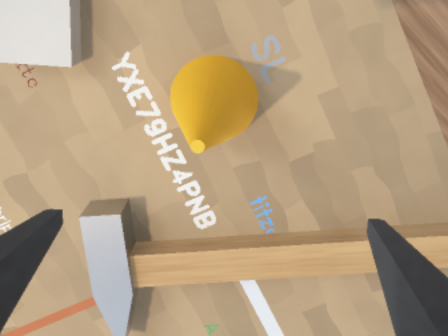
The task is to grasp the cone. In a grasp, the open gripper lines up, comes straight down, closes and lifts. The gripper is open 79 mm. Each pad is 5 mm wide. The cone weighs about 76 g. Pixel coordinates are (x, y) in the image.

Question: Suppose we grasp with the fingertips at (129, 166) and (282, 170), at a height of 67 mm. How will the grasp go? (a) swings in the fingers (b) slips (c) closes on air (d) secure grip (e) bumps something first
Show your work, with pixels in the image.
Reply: Way in: clear.
Between the pads: nothing. They close 8 mm to the side of it.
Answer: c
